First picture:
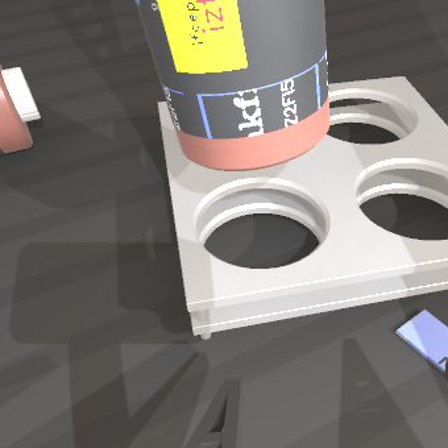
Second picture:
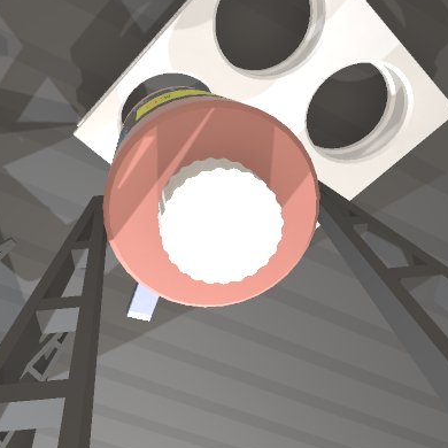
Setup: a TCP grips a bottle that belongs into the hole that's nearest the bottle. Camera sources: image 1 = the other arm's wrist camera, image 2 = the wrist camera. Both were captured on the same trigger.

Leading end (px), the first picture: (255, 134)
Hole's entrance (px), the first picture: (261, 218)
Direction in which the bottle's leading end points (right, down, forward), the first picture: [0.14, 0.67, 0.73]
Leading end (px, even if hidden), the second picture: (178, 147)
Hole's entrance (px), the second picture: (171, 124)
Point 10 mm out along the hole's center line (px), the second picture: (172, 129)
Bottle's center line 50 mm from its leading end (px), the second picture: (191, 170)
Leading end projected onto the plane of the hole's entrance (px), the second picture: (171, 121)
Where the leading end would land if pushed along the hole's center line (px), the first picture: (257, 217)
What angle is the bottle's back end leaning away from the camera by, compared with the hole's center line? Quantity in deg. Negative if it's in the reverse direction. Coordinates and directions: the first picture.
5.6
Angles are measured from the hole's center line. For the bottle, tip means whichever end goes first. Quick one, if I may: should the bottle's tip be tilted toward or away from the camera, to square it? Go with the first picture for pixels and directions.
Away
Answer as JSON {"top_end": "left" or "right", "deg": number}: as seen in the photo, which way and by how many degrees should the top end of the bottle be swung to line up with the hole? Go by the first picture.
{"top_end": "right", "deg": 7.9}
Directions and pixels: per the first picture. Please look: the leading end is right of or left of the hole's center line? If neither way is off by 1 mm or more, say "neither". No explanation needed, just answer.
Left
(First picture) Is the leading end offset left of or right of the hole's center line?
Left
